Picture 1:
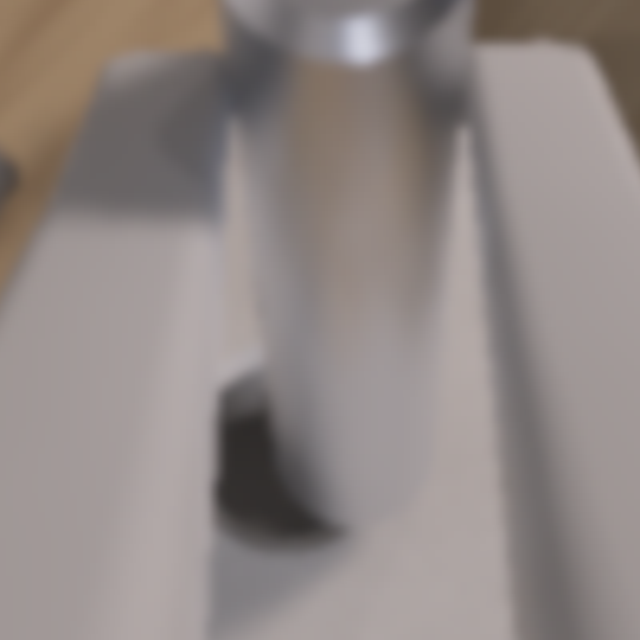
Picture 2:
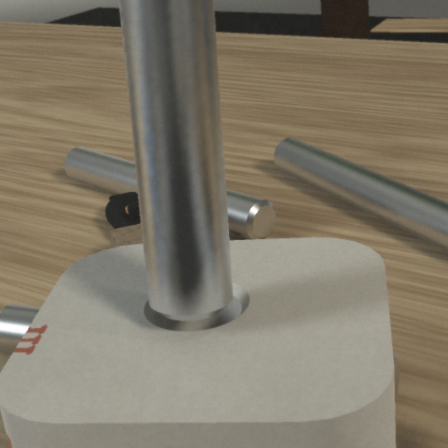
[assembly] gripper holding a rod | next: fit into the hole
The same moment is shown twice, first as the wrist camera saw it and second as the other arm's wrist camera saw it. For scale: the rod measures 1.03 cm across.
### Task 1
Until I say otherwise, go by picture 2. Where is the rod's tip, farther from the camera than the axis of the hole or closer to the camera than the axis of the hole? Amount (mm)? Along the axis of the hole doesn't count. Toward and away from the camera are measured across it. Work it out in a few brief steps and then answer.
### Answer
Picture 2: tip at (191, 307), hole at (196, 303)
Picture 1: tip at (355, 449), hole at (284, 446)
Let g be the gap along the axis, d the offset away from picture 2's camera, and s the offset to the right in picture 2
s ≈ -0.7 mm
In picture 2 it looks -0.4 mm out along the axis: 0.88 g + 0.48 d = -0.4
In picture 1 it looks 4.3 mm across the axis (right is positive): -0.92 d - 0.39 s = 4.3
Solving: g = 1.9 mm, d = -4.4 mm
Answer: Closer, 4.4 mm
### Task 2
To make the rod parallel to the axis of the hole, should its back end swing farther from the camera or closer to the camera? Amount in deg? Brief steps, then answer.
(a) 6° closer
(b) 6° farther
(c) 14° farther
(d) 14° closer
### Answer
Tip at (191, 307)
30 mm back along its center line: (171, 57)
If it were straight, that would be at (159, 63)
The difference has a component of 6.7 px farther from the camera
At about 2.09 px/mm, that's 6.7 / 2.09 = 3.2 mm
Its back end leans asin(3.2 / 30) = 6° that way, so its tip points closer to the camera
Answer: a
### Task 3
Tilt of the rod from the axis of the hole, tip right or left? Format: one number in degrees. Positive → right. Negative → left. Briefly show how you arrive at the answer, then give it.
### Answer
Tip at (191, 307)
30 mm back along its center line: (171, 57)
If it were straight, that would be at (159, 63)
The difference has a component of 12.8 px right
At about 9.2 px/mm, that's 12.8 / 9.2 = 1.4 mm
Its back end leans asin(1.4 / 30) = 3° that way, so its tip points left
Answer: -3
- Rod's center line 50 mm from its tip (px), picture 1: (349, 185)
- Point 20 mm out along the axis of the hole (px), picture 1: (311, 374)
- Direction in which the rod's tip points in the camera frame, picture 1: [0.03, 0.51, 0.86]
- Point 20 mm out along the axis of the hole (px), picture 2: (177, 155)
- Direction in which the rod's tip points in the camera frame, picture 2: [0.06, 0.94, 0.32]
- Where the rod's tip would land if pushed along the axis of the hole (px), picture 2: (193, 321)
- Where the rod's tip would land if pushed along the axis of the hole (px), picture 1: (351, 456)
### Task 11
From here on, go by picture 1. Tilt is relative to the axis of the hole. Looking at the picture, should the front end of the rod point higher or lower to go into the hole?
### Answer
higher
